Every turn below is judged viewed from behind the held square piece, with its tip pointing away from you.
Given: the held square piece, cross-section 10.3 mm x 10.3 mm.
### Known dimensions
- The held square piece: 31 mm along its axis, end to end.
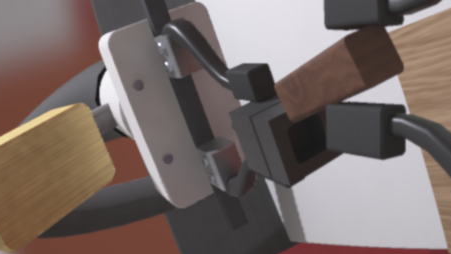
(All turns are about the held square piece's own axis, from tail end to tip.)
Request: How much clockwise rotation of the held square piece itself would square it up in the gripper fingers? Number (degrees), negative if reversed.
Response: +19.5
